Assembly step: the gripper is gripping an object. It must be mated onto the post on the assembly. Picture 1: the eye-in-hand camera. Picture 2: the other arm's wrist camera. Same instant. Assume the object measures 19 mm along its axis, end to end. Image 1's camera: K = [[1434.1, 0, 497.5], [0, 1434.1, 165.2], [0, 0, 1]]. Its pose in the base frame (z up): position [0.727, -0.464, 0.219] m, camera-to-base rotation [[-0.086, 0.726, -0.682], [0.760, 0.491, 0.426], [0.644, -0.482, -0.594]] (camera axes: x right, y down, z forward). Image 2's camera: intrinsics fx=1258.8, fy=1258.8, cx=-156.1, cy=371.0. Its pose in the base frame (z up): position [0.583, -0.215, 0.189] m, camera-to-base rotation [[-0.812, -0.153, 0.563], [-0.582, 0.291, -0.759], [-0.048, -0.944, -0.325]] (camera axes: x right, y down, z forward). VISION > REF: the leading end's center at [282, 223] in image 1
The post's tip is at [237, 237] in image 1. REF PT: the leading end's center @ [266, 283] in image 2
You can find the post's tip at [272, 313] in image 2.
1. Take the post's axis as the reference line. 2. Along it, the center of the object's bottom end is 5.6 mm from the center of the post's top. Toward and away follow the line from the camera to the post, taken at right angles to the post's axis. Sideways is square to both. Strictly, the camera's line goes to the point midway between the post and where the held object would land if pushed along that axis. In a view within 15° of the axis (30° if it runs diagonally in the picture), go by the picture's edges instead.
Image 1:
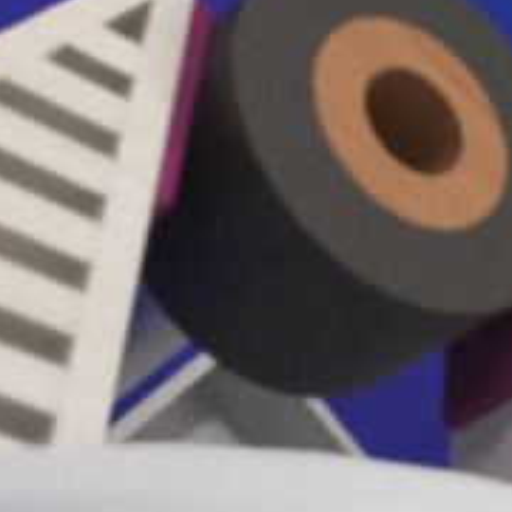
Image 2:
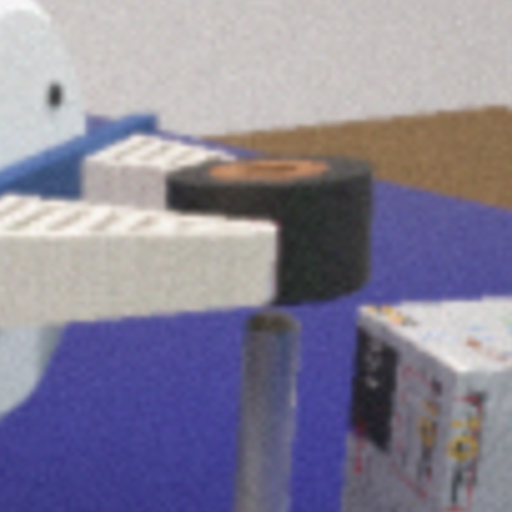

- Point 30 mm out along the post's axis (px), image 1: [447, 60]
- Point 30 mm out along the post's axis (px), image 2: [283, 137]
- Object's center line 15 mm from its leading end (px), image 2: [267, 195]
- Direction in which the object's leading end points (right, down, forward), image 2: [0.09, 0.95, 0.29]
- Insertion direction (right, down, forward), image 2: [0.05, 0.94, 0.33]
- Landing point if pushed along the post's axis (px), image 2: [264, 314]
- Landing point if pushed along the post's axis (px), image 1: [247, 252]
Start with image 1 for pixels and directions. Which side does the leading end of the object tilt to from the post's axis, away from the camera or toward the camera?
Away
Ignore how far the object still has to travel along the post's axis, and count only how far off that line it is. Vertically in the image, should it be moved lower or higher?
Higher
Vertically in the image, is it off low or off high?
Low
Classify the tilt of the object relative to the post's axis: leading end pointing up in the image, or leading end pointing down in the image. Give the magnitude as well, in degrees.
Up, 1 degree
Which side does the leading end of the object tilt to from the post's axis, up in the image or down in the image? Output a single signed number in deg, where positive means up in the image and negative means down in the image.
1
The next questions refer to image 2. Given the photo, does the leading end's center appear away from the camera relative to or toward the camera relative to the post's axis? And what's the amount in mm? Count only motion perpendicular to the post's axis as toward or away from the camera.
Toward, 1.0 mm
